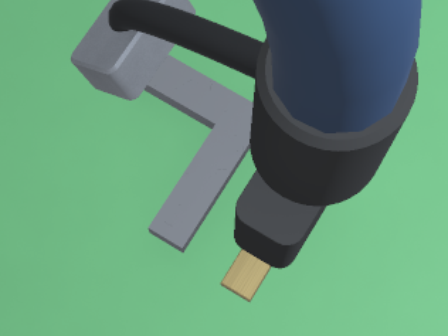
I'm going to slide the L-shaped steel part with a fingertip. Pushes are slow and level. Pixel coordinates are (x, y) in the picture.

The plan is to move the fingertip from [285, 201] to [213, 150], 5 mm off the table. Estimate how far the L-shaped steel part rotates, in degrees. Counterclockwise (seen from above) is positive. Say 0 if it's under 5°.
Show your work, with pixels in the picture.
In the picture, it goes mostly left.
The center of mass is at [196, 135].
The push's line passes through the center of mass.
Pushing left, through the center of mass, slides it with almost no turn.
Answer: 0
